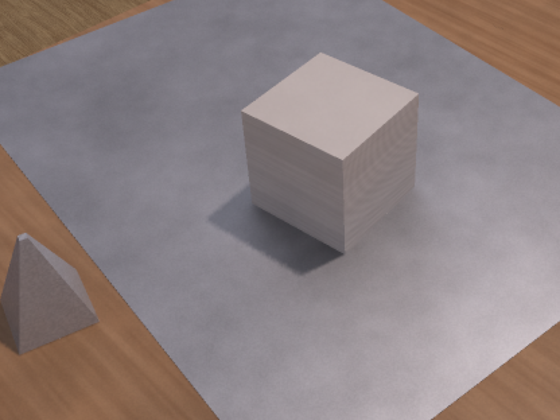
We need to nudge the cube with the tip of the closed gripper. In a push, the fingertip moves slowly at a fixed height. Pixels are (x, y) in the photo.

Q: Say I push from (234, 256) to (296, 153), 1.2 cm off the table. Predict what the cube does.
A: It slides, and turns clockwise by about 55° (seen from above).
